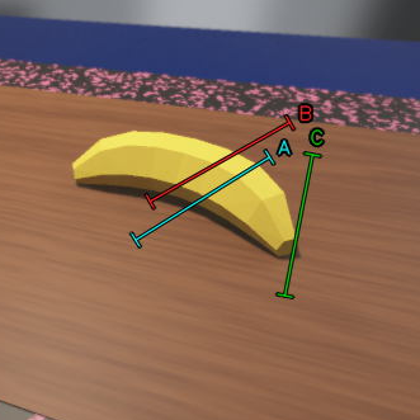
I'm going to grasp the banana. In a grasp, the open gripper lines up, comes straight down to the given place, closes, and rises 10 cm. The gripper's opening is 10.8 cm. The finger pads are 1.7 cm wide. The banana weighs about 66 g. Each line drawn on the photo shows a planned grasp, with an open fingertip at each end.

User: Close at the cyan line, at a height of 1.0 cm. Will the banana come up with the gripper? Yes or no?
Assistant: Yes
